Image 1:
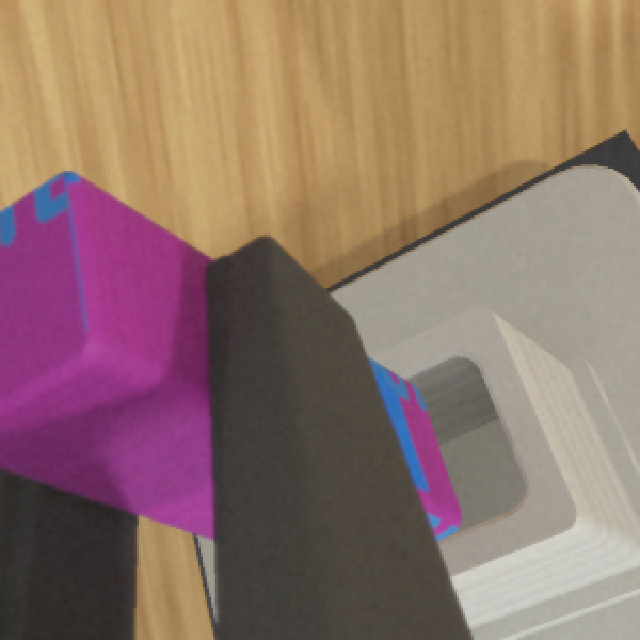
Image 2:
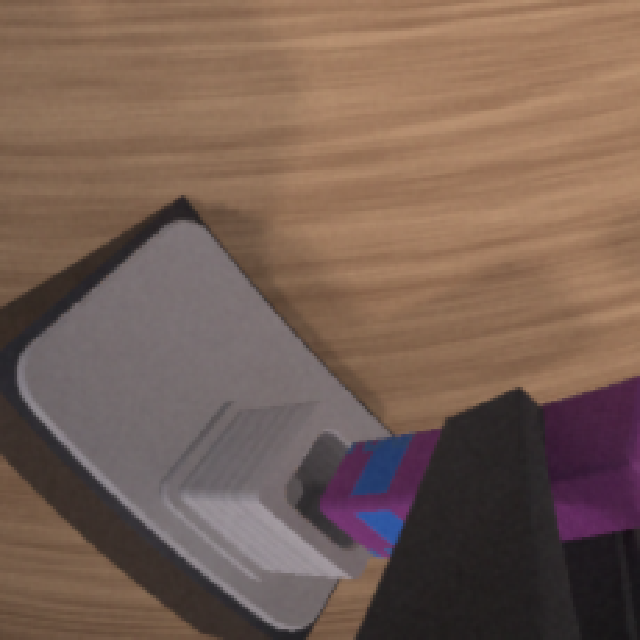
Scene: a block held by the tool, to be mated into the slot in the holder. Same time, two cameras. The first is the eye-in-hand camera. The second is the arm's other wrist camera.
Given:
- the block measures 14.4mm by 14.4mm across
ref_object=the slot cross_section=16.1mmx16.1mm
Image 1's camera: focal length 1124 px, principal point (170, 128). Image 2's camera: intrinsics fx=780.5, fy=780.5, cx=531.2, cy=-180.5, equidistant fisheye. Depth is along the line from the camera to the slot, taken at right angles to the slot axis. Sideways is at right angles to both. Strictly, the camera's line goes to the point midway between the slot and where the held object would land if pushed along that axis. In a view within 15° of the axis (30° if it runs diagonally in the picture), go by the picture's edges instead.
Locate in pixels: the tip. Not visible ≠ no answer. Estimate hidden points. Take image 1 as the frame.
(374, 481)
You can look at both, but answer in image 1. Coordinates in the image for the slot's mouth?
(426, 452)
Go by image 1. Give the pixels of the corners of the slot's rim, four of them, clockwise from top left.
(336, 410), (468, 346), (530, 500), (382, 561)
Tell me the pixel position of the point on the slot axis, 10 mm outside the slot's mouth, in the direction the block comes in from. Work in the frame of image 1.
(380, 430)
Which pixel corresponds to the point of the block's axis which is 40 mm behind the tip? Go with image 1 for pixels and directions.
(91, 346)
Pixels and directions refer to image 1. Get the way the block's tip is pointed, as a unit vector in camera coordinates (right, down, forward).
[0.60, 0.44, 0.67]
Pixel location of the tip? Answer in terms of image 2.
(364, 500)
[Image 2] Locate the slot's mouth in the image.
(338, 489)
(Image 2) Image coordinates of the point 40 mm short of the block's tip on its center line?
(602, 461)
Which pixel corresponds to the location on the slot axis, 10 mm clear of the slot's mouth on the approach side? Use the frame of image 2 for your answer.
(382, 487)
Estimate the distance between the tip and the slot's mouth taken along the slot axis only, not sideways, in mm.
10.4 mm
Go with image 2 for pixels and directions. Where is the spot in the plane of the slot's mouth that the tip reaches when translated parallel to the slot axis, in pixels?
(319, 501)
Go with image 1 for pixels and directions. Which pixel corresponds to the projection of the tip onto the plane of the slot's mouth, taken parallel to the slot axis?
(423, 501)
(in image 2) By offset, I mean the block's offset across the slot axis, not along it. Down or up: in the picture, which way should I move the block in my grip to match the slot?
up
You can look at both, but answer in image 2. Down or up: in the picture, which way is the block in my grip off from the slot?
down
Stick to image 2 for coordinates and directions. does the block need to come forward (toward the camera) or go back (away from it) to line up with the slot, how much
back, 4.3 mm
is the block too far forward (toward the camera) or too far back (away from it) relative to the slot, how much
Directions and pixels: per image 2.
too far forward, 4.3 mm
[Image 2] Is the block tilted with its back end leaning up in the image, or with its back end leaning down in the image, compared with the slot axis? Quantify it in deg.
up, 2°
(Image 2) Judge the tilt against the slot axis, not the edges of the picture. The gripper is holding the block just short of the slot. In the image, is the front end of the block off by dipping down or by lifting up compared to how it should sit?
down
